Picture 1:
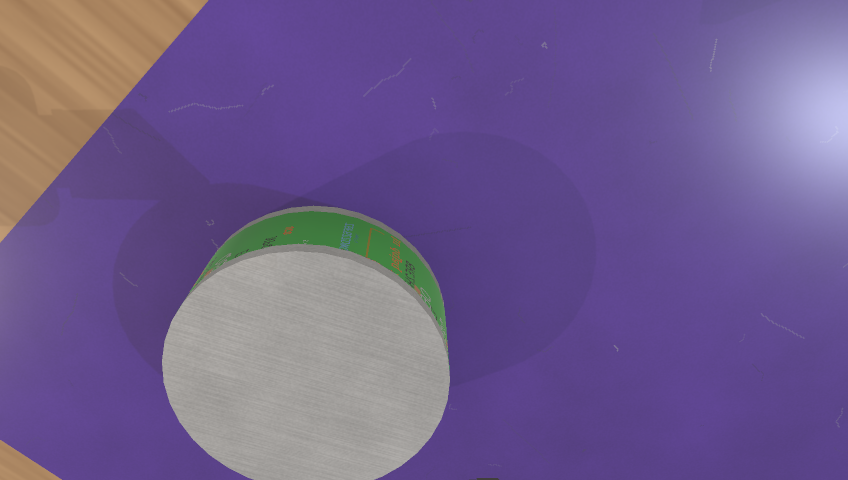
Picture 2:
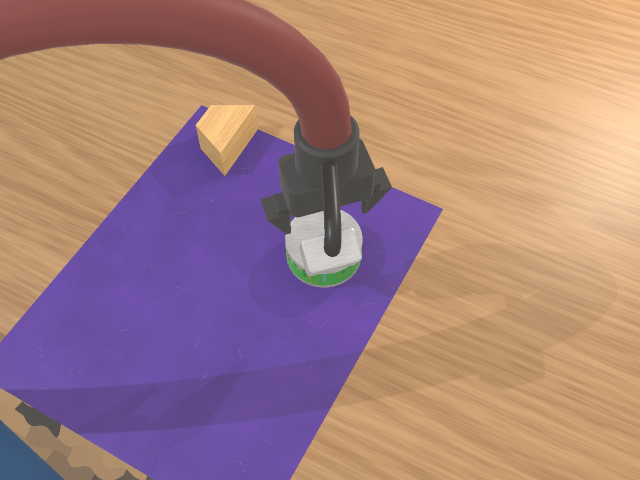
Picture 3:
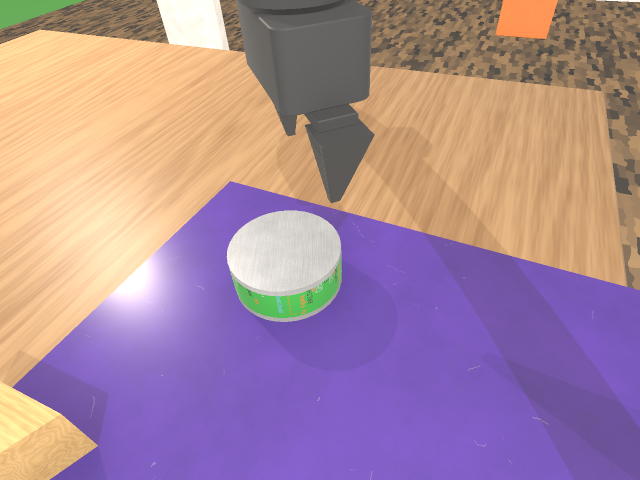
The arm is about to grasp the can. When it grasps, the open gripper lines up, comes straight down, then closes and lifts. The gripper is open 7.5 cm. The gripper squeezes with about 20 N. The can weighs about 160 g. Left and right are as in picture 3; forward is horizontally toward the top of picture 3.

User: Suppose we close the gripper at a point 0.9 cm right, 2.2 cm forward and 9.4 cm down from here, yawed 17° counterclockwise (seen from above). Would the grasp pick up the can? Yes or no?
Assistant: No
